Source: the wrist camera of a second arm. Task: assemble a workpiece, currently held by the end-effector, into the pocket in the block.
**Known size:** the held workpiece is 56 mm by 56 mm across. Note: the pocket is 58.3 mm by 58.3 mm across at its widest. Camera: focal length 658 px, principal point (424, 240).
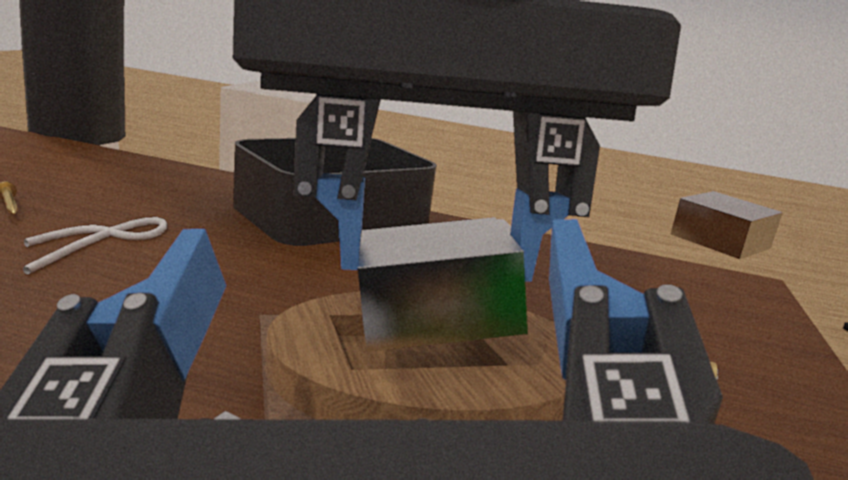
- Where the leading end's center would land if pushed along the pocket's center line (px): (437, 344)
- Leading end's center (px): (440, 315)
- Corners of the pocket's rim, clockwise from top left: (329, 314), (458, 314), (509, 365), (351, 370)
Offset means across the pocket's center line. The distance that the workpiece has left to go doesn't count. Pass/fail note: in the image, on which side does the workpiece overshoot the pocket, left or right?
Right
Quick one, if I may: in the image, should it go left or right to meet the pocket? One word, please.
left
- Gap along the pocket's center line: 11.8 mm
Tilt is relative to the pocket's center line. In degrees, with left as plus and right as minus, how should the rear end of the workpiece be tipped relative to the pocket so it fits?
-10°
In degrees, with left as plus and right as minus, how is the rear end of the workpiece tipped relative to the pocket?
+10°
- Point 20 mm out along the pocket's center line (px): (416, 289)
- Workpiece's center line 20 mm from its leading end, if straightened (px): (445, 265)
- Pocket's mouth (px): (412, 338)
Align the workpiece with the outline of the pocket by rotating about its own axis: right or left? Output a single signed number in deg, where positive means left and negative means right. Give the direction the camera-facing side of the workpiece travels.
-12
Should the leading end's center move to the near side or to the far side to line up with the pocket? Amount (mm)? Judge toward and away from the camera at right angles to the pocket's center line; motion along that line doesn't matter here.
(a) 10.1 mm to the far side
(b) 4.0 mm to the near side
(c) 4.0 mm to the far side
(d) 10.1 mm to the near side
c
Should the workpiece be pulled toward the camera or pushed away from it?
pushed
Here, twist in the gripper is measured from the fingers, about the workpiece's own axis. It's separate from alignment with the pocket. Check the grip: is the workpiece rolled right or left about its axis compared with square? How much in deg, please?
0°
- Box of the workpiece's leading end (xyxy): [366, 286, 528, 352]
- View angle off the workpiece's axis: 70°
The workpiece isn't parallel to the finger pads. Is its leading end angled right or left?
Right
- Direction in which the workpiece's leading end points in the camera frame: [0.09, 0.97, 0.24]
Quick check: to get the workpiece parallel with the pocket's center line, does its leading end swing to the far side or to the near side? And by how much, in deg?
3° to the near side
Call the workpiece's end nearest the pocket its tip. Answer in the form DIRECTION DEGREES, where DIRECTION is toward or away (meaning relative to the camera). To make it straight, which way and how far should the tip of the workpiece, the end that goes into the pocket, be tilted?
toward 3
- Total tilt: 10°
